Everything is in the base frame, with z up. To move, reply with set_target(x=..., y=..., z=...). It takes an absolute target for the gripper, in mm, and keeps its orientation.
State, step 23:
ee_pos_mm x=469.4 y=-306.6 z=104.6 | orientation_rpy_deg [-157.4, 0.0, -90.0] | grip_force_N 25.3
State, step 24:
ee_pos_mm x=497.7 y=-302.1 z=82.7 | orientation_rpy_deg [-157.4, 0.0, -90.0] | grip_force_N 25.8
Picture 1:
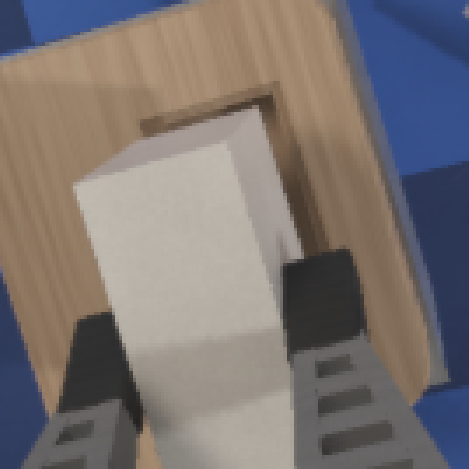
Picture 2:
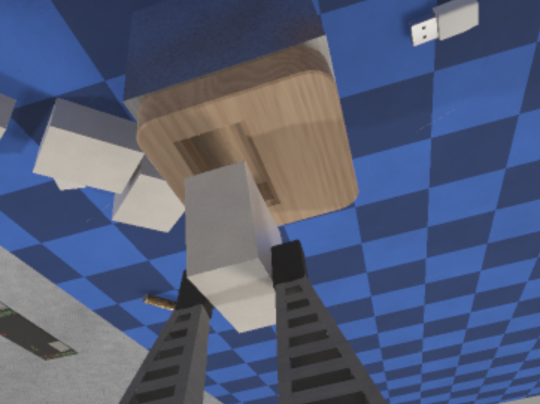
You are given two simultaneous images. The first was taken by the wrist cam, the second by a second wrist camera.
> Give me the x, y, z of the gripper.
x=497.7 y=-302.1 z=82.7
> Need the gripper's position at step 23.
x=469.4 y=-306.6 z=104.6
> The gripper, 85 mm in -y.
set_target(x=497.7, y=-387.1, z=82.7)
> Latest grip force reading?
25.8 N
